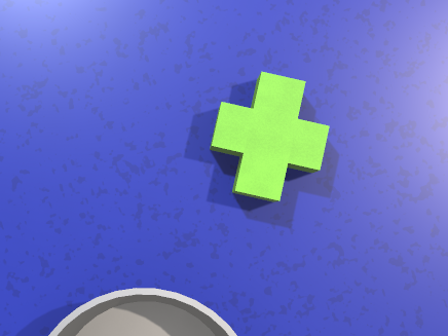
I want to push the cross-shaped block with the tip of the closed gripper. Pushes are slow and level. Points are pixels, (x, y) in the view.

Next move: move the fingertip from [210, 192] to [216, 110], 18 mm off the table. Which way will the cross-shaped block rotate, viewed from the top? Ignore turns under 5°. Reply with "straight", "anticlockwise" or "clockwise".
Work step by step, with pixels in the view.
In the view, it goes mostly up.
The center of mass is at [268, 138].
The push's line passes left of the center of mass.
Pushing up, left of the center of mass, turns it clockwise.
Answer: clockwise
